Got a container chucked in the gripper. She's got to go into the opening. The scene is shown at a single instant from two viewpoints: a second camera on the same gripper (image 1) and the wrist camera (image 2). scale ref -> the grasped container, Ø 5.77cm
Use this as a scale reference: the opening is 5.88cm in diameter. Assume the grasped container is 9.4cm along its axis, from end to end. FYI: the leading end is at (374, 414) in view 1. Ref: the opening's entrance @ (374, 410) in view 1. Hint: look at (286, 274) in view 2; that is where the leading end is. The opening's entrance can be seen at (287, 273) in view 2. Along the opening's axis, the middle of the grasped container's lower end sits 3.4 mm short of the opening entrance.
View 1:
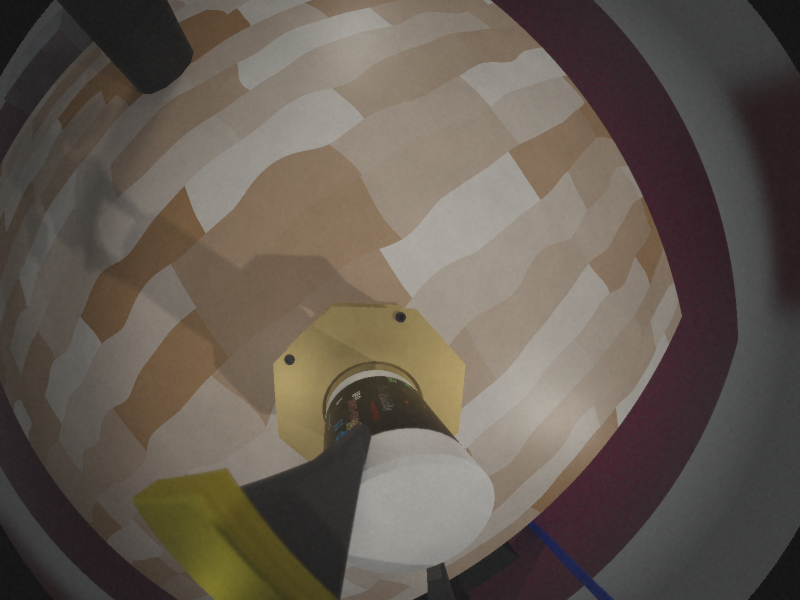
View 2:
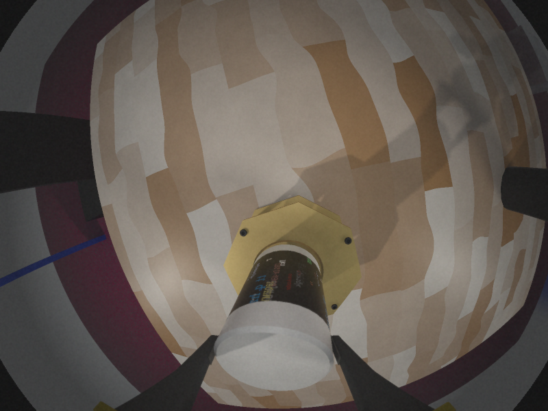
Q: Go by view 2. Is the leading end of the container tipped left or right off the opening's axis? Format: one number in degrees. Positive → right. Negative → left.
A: 0
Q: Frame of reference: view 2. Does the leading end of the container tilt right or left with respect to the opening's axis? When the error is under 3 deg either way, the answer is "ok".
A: ok
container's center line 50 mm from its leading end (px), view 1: (389, 459)
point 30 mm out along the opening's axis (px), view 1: (381, 433)
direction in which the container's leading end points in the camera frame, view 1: [-0.21, -0.03, 0.98]
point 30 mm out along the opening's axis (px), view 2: (285, 292)
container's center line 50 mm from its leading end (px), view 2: (280, 312)
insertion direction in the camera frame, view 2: [0.12, -0.17, 0.98]
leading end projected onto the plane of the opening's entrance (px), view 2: (286, 272)
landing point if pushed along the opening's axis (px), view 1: (373, 412)
